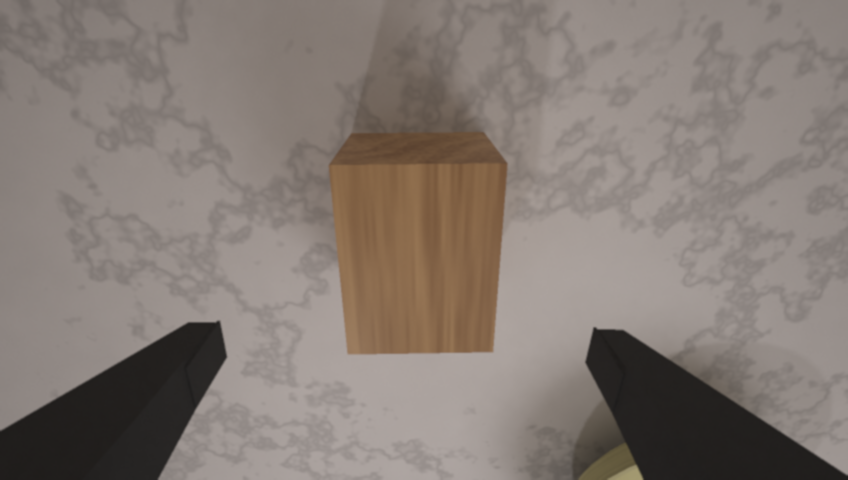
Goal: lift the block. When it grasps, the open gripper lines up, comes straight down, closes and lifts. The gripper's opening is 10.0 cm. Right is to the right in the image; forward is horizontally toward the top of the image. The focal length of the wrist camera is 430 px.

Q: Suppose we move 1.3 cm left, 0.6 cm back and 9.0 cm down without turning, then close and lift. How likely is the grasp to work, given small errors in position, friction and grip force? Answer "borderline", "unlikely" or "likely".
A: borderline

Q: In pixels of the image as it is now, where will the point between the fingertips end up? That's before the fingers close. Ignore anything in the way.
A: (383, 231)

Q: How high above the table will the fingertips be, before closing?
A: 1.9 cm
